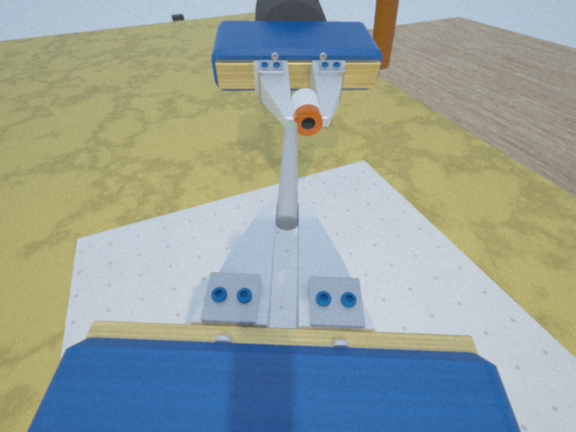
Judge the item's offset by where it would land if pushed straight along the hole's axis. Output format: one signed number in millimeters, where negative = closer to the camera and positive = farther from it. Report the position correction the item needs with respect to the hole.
2.3

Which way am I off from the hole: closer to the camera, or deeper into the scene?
Closer to the camera.

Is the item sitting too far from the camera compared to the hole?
No

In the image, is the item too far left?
Yes

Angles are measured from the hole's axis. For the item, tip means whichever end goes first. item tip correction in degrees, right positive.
-5

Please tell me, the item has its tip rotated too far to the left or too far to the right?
Too far to the right.

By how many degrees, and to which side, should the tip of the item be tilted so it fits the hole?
5° to the left
